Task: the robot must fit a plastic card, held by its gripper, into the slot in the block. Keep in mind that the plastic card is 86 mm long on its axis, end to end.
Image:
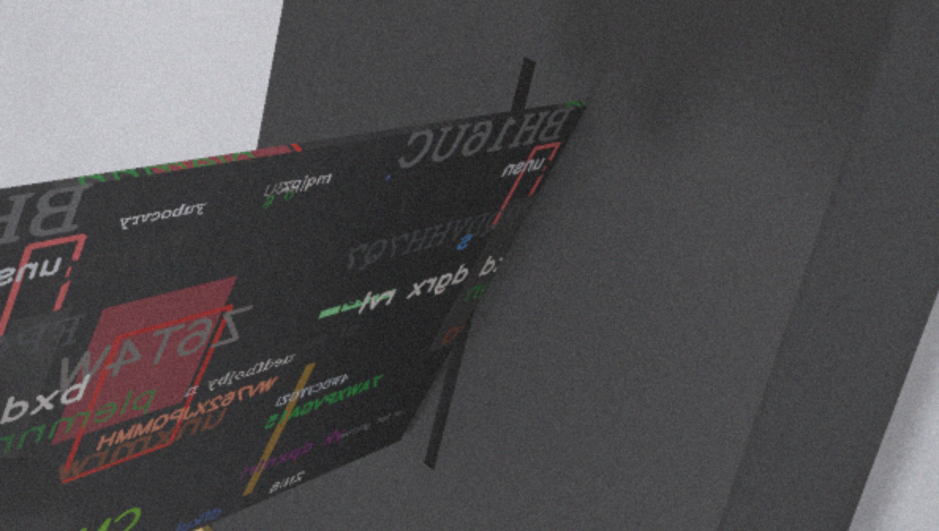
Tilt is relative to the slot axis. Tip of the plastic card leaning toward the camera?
No

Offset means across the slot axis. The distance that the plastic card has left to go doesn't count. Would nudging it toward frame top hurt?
No

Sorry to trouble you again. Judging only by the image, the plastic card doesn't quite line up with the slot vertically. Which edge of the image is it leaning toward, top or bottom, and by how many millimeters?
Bottom, 1.2 mm

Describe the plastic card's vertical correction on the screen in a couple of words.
Move it up

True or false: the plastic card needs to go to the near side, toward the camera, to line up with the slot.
False

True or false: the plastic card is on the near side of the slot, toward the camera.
True

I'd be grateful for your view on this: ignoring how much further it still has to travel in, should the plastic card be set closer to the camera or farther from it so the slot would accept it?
farther

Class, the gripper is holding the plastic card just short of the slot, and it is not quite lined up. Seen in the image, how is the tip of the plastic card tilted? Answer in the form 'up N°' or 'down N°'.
up 3°

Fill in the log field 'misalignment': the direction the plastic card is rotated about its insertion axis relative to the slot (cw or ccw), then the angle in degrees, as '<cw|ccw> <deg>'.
cw 16

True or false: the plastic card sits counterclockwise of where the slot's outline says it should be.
False.

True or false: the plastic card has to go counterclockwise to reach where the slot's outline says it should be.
True.
